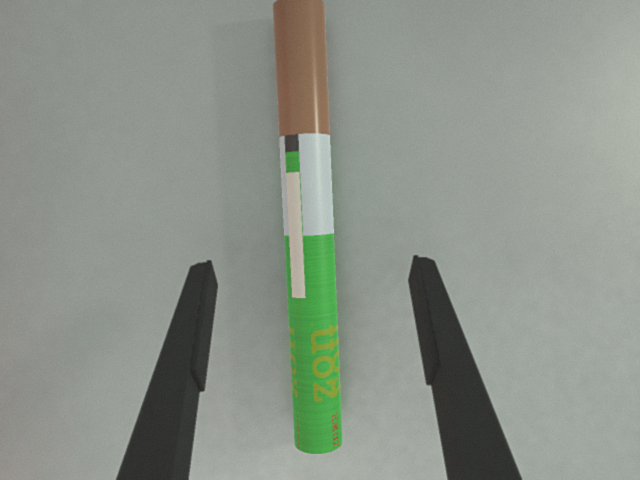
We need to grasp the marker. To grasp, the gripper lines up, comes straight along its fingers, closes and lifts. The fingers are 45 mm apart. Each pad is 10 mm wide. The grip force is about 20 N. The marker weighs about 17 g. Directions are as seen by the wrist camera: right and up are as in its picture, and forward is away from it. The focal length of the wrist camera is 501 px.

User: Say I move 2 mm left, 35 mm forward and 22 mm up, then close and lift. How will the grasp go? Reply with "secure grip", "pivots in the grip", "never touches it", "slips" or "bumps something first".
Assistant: slips

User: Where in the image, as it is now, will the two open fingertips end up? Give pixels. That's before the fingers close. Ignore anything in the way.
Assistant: [233, 191] and [383, 188]

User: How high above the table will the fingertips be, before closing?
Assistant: 18 mm

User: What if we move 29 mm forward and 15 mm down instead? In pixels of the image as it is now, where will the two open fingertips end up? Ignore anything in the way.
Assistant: [235, 317] and [391, 313]

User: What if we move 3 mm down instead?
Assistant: [215, 285] and [410, 280]

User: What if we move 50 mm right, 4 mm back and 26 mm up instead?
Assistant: [435, 156] and [635, 151]

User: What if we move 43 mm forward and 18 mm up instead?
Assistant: [243, 204] and [386, 201]
